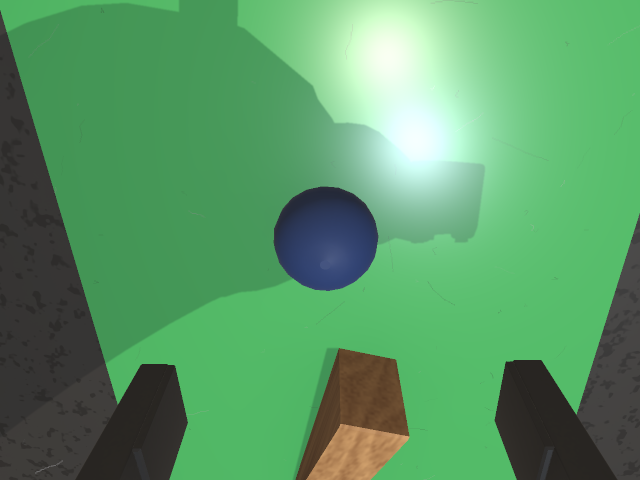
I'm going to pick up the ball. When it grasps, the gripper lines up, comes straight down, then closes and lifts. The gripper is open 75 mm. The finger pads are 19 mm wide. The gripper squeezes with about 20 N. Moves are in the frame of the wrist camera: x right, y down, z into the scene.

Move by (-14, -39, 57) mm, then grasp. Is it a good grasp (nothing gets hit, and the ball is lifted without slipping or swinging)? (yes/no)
yes

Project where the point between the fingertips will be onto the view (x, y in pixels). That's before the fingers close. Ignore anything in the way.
(294, 230)
